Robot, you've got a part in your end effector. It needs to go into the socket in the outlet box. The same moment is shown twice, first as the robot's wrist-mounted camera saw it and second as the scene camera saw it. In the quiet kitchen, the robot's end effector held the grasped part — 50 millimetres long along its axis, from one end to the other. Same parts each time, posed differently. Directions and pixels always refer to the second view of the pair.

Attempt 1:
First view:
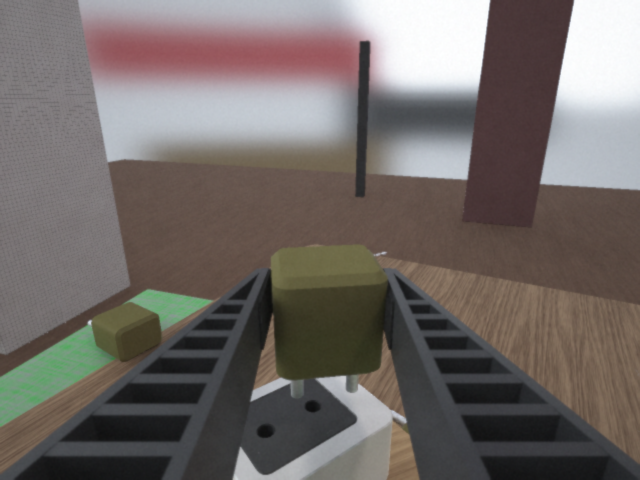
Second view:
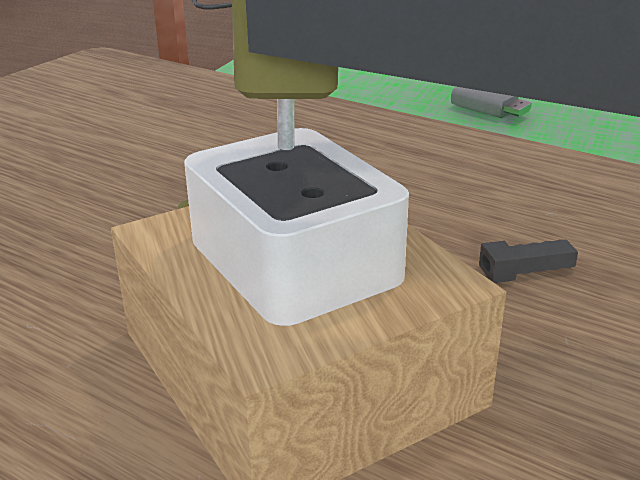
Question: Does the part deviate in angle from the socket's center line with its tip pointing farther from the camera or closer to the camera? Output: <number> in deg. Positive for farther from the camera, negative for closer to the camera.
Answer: 0
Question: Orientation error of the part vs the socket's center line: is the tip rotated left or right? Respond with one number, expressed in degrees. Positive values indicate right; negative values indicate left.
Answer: -2
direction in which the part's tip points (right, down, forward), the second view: [-0.02, 0.86, 0.50]

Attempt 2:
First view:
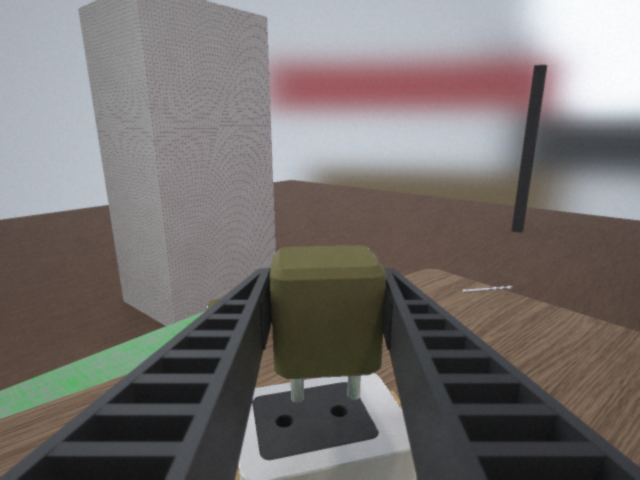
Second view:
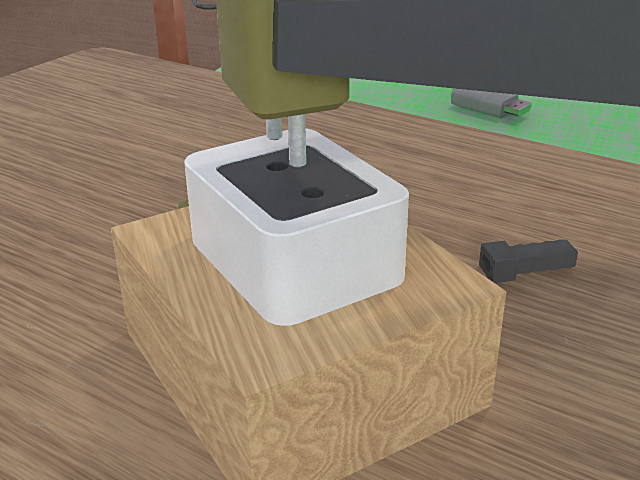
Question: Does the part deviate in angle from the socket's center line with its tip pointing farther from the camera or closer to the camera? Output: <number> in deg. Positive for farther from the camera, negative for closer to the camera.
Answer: 0
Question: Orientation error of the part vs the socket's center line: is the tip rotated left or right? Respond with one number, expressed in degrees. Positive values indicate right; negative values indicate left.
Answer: 0
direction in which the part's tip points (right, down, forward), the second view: [0.01, 0.86, 0.51]

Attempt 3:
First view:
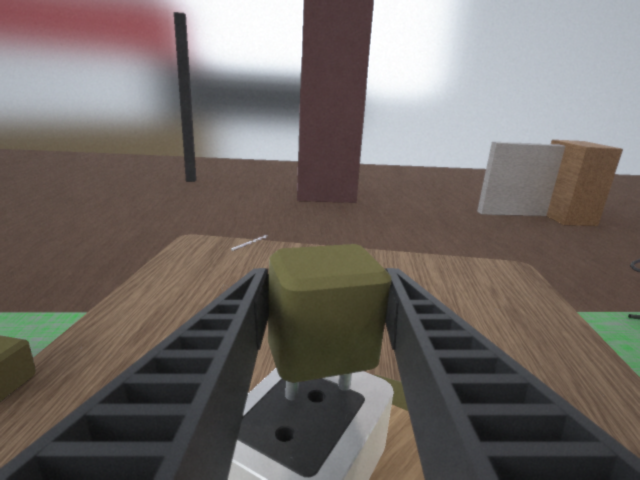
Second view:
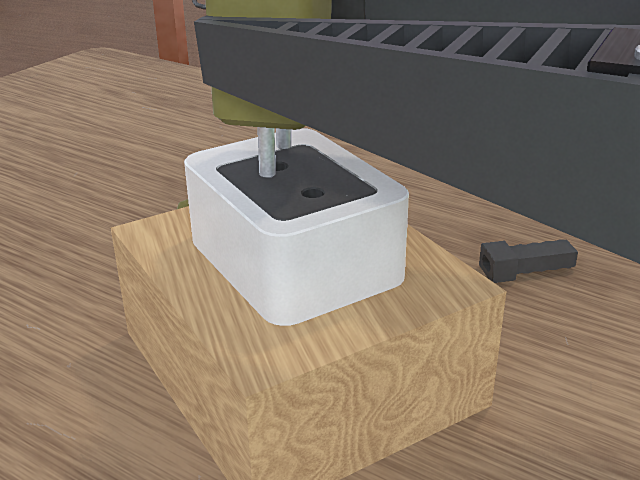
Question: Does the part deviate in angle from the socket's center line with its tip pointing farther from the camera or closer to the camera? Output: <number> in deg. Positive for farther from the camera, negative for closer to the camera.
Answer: 0
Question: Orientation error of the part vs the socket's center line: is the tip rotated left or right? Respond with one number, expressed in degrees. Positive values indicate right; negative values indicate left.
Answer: -1
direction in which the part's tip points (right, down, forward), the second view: [0.00, 0.87, 0.50]

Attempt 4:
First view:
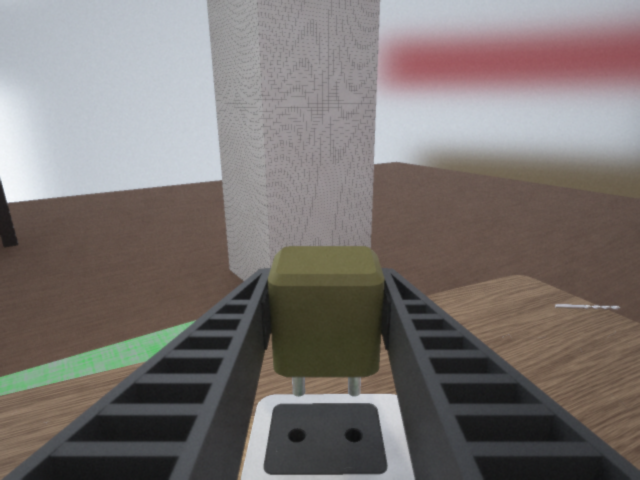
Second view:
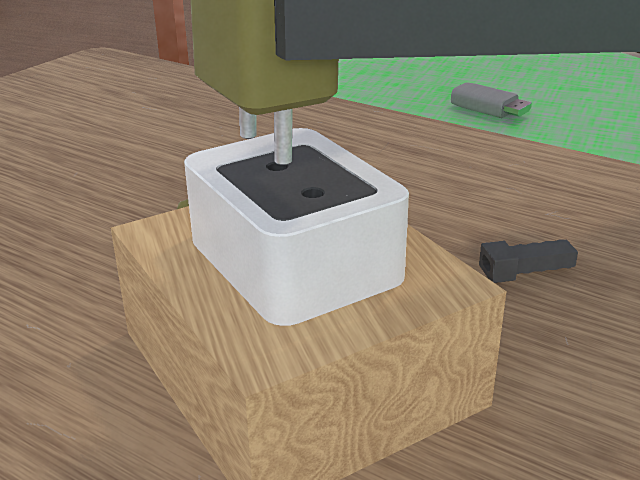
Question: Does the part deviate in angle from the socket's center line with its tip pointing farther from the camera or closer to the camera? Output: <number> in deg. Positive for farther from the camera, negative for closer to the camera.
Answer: -1
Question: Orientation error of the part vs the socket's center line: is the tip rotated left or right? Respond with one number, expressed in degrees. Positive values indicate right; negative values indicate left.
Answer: -2
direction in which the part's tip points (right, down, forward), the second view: [-0.02, 0.87, 0.49]

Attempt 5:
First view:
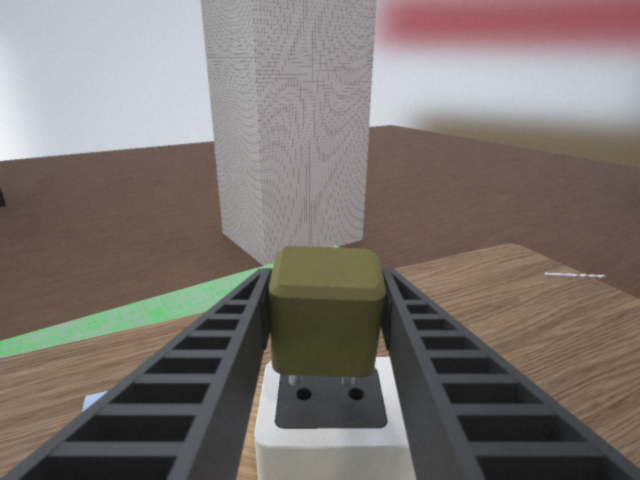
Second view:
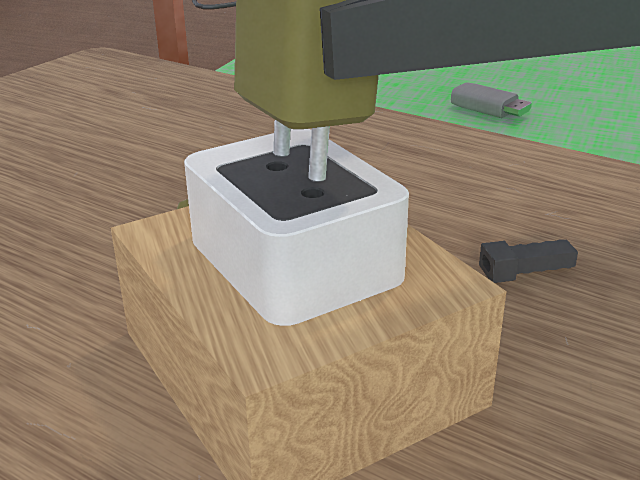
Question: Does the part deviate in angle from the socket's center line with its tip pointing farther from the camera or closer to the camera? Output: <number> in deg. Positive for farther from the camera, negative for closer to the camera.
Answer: -4
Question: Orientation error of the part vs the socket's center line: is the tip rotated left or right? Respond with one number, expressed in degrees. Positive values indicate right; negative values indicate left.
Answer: -5
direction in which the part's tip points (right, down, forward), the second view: [-0.07, 0.90, 0.44]

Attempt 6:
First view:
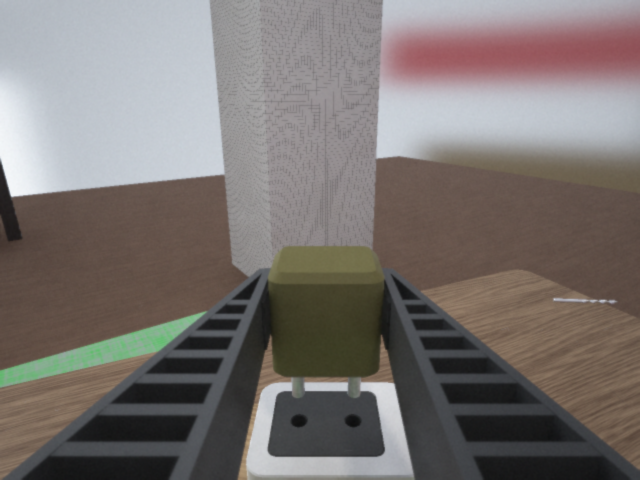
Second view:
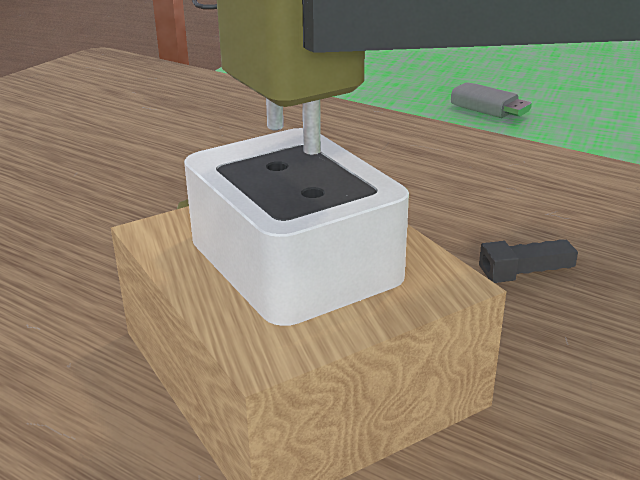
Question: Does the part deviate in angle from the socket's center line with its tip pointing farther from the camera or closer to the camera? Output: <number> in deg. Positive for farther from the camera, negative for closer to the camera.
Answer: 0
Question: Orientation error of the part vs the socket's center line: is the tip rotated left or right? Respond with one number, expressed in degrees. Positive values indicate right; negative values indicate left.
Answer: 0
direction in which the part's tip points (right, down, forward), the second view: [0.01, 0.86, 0.51]
